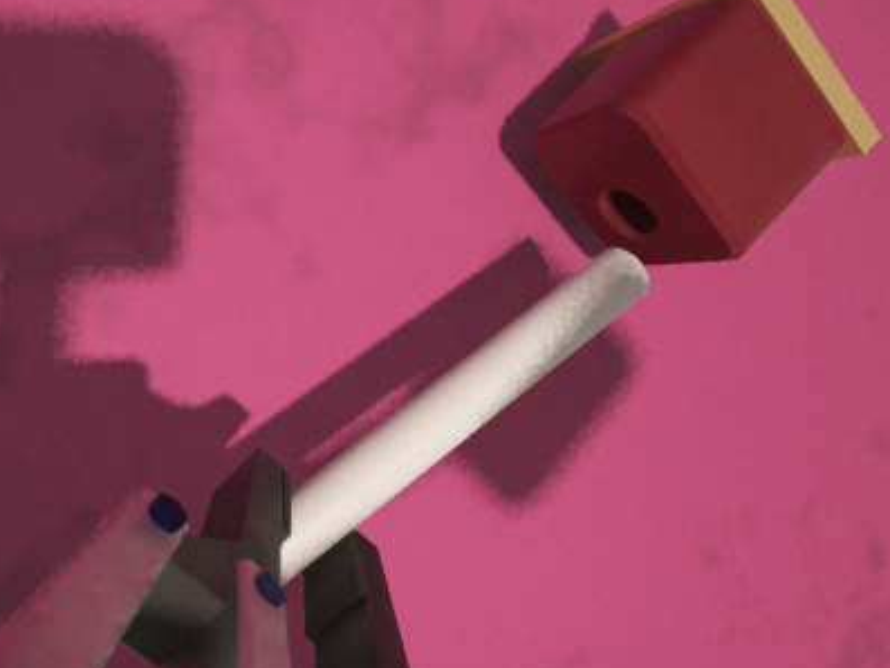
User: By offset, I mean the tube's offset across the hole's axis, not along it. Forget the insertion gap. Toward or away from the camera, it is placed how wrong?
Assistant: Too much toward the camera

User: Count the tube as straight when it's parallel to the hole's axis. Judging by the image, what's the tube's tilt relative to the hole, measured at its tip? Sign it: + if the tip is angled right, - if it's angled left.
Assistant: 7°

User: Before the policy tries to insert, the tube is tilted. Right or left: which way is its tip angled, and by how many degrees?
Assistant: Right, 7 degrees

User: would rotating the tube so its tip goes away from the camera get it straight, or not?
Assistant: no

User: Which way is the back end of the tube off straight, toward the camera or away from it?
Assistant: Toward the camera, by 8°.

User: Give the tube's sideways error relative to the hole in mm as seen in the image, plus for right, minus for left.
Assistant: +7.1 mm

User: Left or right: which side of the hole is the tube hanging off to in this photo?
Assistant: right
